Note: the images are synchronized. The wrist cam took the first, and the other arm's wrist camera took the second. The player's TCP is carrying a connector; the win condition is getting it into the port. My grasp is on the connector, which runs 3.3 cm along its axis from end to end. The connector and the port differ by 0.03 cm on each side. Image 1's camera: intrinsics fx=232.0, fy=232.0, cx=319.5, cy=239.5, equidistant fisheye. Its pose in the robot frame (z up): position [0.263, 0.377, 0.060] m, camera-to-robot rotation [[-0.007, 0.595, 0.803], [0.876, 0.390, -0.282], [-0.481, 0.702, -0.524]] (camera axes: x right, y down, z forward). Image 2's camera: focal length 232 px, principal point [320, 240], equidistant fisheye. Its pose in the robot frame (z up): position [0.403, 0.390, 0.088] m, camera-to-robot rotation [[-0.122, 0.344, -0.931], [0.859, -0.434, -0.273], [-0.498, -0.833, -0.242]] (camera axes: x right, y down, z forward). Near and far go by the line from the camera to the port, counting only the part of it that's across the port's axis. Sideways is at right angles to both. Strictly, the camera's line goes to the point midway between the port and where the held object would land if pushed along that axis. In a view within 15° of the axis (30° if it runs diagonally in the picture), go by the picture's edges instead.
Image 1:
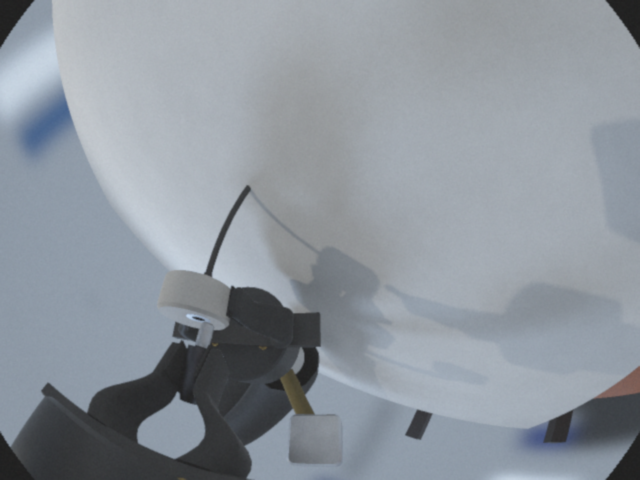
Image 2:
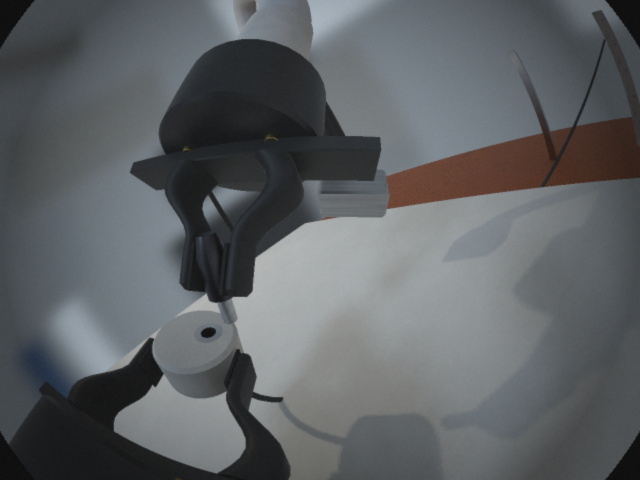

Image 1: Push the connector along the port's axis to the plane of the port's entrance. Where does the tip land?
[209, 316]

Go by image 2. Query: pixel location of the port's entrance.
[208, 332]

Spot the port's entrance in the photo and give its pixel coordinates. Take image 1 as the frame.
[198, 318]

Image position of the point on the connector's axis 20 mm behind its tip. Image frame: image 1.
[195, 371]

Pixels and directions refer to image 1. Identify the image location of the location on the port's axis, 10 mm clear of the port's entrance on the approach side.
[194, 341]

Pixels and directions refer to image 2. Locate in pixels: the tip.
[231, 321]

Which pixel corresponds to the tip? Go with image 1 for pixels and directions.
[208, 323]

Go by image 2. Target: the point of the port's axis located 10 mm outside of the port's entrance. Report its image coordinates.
[200, 310]

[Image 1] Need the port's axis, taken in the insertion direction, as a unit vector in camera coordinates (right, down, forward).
[-0.01, -0.80, 0.60]

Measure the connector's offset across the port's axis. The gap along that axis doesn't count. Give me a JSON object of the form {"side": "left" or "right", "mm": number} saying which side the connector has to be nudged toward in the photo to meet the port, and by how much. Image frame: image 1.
{"side": "left", "mm": 4}

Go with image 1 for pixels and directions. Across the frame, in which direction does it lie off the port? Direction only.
right

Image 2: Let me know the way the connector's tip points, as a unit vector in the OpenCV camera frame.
[0.11, 0.95, 0.28]

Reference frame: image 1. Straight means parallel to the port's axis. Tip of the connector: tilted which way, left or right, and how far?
7° to the right

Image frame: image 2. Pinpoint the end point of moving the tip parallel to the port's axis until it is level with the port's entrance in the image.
[232, 327]

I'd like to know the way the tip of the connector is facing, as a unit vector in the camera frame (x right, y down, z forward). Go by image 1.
[0.10, -0.77, 0.63]

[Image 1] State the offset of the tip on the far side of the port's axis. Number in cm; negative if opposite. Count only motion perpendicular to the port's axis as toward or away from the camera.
-0.8

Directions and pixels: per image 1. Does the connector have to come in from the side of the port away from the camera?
No

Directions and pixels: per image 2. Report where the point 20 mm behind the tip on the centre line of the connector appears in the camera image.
[215, 270]

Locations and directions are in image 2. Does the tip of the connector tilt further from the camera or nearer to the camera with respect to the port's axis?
nearer

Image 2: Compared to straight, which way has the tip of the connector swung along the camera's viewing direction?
Toward the camera
